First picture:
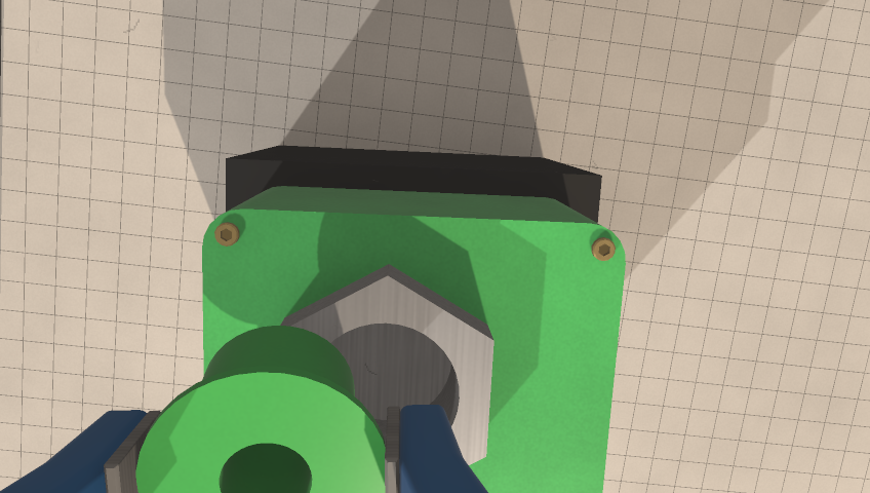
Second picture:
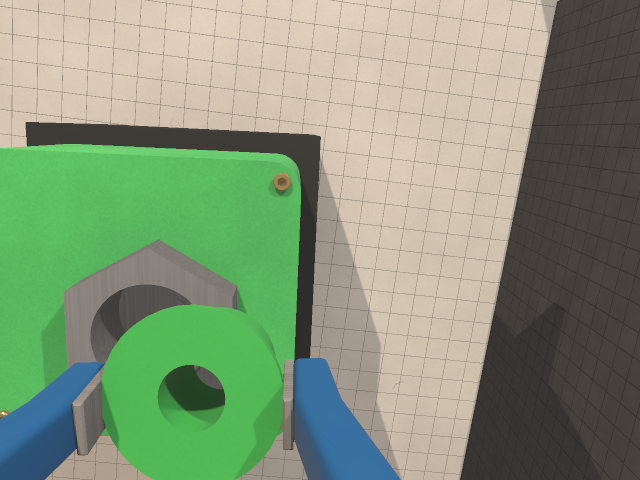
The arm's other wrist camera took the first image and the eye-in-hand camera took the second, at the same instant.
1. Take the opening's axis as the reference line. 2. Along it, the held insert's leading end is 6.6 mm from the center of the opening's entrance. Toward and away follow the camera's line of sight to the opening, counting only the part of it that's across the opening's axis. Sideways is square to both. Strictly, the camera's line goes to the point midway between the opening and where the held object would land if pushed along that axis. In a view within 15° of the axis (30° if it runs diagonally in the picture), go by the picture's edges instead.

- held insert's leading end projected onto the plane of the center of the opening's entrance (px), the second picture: (224, 351)
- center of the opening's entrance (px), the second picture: (149, 340)
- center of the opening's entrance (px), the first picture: (383, 396)
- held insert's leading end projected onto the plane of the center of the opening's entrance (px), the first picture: (285, 380)
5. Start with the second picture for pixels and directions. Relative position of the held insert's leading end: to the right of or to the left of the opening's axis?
right
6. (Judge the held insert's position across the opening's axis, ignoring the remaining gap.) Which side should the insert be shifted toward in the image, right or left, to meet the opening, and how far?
Left, 19.7 mm
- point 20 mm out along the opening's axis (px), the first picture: (380, 440)
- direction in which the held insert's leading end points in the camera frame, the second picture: [0.04, -0.06, 1.00]
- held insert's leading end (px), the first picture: (279, 393)
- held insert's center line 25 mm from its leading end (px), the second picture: (194, 395)
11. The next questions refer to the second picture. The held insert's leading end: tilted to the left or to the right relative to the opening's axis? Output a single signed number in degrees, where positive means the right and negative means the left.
8
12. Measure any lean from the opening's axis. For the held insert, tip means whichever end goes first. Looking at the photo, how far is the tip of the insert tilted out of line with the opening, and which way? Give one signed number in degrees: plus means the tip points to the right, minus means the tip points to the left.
8°
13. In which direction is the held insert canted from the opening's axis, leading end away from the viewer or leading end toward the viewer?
away
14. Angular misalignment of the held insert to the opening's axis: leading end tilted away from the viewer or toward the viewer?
away
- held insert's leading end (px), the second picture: (220, 362)
